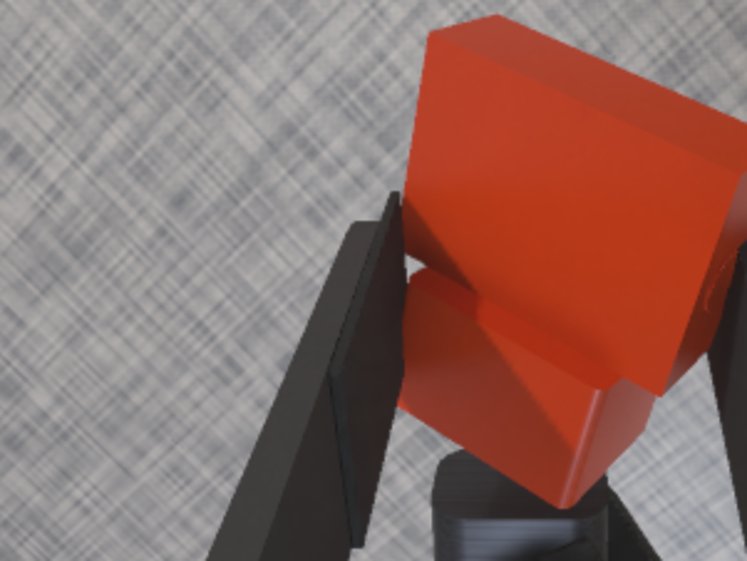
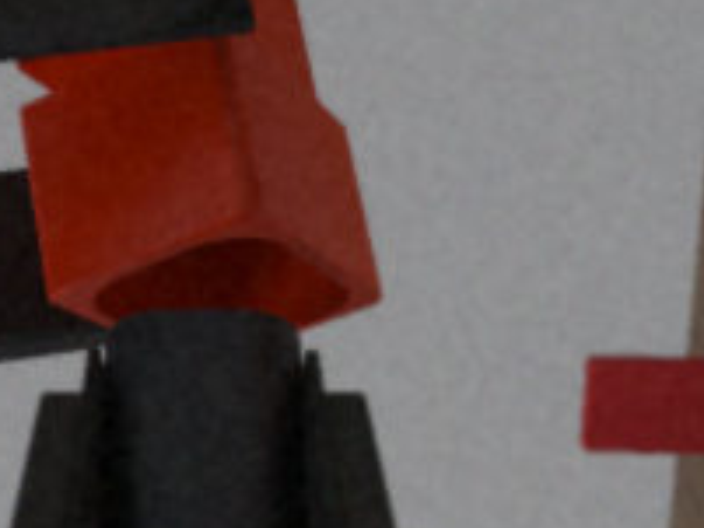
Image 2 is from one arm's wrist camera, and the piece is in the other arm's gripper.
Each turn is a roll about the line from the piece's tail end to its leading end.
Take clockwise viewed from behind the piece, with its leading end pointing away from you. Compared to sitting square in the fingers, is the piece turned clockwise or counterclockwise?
Clockwise

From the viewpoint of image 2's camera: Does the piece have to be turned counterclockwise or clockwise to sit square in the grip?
Clockwise

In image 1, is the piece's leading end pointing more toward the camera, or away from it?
Away
